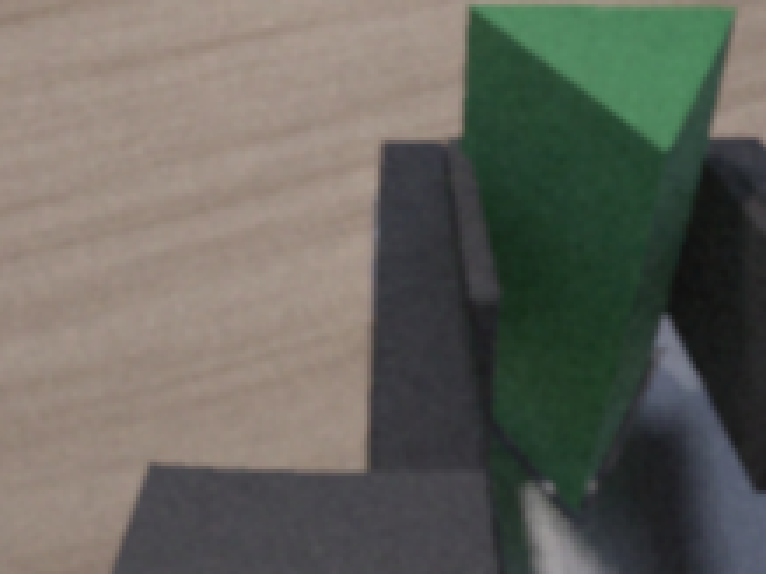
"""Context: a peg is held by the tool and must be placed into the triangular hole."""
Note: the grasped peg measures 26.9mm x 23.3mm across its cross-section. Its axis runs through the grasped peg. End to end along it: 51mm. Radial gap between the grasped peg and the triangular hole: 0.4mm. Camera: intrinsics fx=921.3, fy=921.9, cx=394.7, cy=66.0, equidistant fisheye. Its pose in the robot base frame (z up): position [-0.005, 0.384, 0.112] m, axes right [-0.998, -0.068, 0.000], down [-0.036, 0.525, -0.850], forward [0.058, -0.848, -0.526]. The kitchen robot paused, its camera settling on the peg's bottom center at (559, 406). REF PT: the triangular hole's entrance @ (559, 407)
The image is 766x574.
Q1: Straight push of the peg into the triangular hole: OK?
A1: Yes. It's lined up and straight, so guide it straight in.

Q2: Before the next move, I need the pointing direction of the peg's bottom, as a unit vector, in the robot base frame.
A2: [0.00, 0.00, -1.00]

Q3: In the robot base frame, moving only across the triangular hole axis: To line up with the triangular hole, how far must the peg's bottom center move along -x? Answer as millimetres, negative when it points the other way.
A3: 0.0

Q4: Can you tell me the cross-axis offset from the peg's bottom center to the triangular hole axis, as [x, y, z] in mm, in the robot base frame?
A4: [0.0, 0.0, 0.0]
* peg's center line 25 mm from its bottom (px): (588, 261)
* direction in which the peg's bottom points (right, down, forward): [0.00, 0.85, 0.53]

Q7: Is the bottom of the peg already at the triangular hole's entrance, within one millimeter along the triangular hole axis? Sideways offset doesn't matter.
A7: yes
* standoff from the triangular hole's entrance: 0.2 mm
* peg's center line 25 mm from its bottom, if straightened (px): (588, 261)
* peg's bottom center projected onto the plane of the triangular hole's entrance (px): (559, 407)
